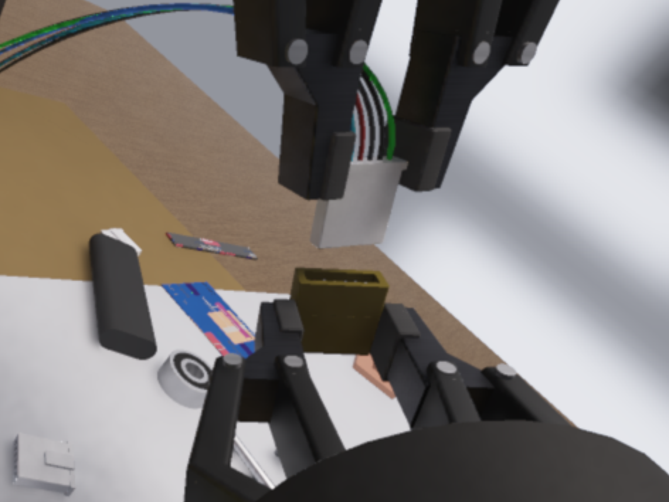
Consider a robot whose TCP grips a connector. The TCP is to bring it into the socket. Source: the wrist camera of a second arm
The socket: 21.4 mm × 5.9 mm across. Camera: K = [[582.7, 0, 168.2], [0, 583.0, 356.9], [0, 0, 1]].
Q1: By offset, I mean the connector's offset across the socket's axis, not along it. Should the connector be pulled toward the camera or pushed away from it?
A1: pulled

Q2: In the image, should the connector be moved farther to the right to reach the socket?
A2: Yes

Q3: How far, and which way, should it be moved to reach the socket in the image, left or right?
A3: 0.9 mm right

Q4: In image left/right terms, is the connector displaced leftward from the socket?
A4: Yes

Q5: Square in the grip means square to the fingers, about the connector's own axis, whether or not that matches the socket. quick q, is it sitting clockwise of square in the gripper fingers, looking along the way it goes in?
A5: yes

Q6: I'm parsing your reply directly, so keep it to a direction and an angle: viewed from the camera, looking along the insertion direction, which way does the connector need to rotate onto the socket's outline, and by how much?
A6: clockwise 18°

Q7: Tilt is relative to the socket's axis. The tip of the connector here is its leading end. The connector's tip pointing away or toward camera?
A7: toward

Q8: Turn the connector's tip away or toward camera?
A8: away

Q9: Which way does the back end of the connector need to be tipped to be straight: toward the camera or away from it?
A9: The back end needs to be tipped toward the camera.
